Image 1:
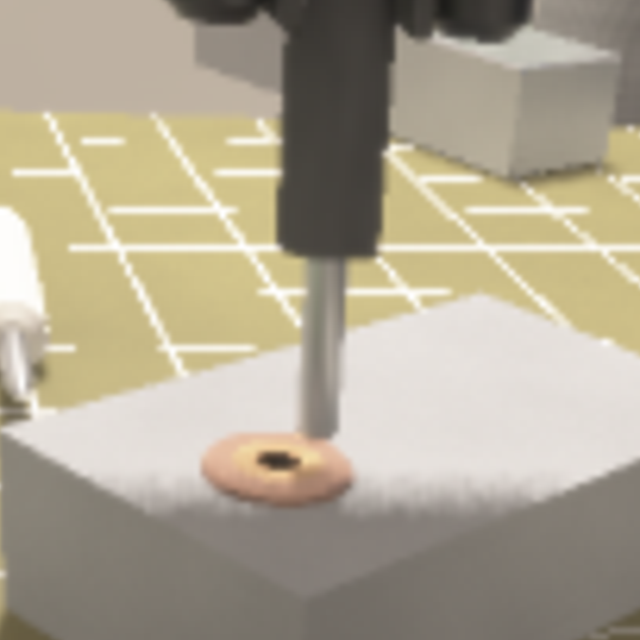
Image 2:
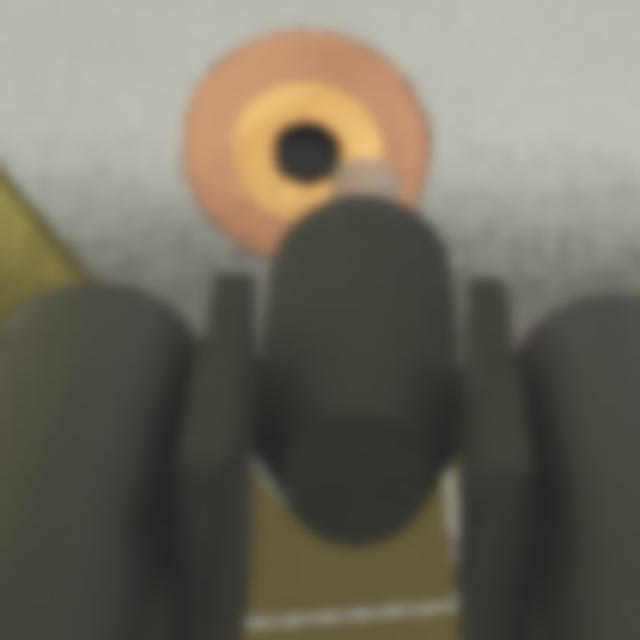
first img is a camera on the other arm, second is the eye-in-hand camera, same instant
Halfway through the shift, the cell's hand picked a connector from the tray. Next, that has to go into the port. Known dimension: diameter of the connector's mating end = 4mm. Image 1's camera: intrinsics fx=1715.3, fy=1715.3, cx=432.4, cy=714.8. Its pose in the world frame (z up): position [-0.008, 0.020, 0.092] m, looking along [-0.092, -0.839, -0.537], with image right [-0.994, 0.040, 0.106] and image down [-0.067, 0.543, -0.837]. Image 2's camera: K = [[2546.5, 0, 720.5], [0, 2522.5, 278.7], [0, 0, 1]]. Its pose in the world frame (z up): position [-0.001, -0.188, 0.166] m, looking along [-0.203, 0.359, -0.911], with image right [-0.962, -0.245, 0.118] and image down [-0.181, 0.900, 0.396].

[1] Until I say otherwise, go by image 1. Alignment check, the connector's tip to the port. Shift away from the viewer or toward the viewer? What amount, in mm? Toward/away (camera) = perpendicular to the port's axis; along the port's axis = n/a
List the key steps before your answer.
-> Image 1: tip at (316, 437), port at (278, 461)
Image 2: tip at (364, 186), port at (307, 153)
Let g be the gap along the axis, d the offset away from image 1's camera, and s the offset to the right in image 1
s ≈ 3.5 mm
In image 1 it looks 2.5 mm out along the axis: 0.91 g + 0.42 d = 2.5
In image 2 it looks 1.7 mm out along the axis: 0.35 g - 0.93 d + 0.1 s = 1.7
Solving: g = 2.9 mm, d = -0.4 mm
Answer: 0.4 mm away

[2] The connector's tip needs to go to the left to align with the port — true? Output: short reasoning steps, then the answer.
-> Tip at (316, 437), port at (278, 461)
Gap along the axis ≈ 2.9 mm
Pushed straight in, it lands at (314, 465)
Its miss has a component of 36.6 px to the right
Scale that way ≈ 10.32 px/mm
Offset = 36.6 / 10.32 = 3.5 mm
Answer: Yes

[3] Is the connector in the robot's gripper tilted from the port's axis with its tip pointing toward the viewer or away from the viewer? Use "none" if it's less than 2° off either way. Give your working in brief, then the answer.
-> If it were straight, the connector would be seen about 66° from end-on
It's seen about 71° from end-on
Its back end leans 71 - 66 = 5° away from the viewer, so its tip points toward the viewer
Answer: Toward
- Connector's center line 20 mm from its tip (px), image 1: (328, 226)
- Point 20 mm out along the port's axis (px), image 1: (290, 259)
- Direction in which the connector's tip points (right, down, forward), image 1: [-0.09, 0.88, 0.46]
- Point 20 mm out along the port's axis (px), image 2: (296, 284)
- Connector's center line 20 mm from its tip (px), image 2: (361, 292)
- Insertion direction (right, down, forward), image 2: [-0.12, -0.40, 0.91]
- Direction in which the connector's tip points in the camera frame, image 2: [-0.12, -0.31, 0.94]
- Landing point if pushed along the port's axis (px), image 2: (365, 168)

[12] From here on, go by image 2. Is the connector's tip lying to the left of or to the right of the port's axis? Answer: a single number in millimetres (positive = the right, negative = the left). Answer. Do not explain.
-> 3.5
